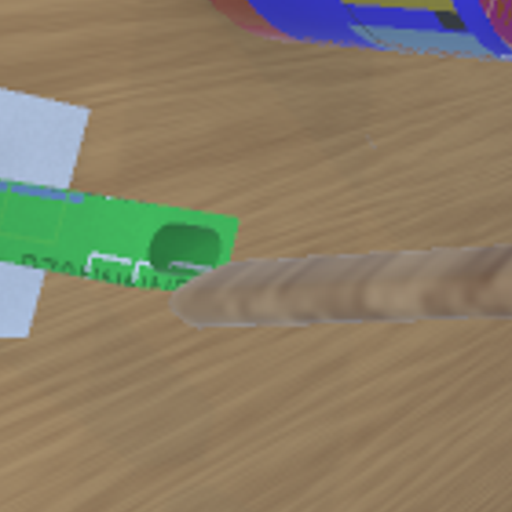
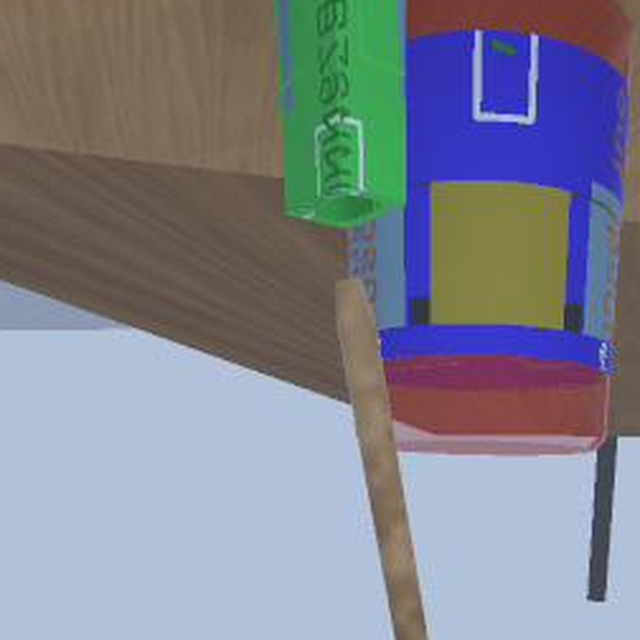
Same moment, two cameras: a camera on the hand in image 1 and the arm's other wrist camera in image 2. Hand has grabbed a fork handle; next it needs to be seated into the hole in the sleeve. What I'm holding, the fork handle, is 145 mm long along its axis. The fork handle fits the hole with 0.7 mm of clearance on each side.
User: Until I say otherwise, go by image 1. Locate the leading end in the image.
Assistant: (189, 295)
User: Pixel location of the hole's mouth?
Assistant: (186, 250)
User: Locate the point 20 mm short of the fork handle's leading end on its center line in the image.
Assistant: (333, 288)
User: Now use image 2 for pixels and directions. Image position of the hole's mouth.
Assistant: (345, 208)
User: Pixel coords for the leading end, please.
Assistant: (349, 282)
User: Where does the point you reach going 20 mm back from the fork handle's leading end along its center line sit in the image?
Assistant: (380, 459)
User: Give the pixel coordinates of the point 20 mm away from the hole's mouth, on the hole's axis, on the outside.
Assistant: (351, 385)
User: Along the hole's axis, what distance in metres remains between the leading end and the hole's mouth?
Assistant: 0.0097 m
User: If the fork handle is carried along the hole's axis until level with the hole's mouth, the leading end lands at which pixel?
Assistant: (345, 185)
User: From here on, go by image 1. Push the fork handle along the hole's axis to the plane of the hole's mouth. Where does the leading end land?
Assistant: (124, 282)
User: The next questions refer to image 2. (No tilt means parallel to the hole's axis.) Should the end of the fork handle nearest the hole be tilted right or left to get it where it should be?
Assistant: right
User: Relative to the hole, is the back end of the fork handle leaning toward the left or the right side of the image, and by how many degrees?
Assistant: Toward the right side, 10 degrees
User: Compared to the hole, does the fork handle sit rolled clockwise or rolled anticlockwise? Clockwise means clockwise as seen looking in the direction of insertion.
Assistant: anticlockwise
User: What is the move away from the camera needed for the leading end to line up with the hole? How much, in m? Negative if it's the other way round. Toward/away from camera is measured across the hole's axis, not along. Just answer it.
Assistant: 0.0088
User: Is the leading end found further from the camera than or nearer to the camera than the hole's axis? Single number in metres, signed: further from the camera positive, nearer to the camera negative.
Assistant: -0.0088
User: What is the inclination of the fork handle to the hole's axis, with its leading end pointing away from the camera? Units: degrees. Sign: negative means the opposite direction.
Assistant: -4
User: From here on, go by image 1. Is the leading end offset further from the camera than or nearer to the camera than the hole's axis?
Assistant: nearer
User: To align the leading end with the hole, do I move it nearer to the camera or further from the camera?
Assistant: further
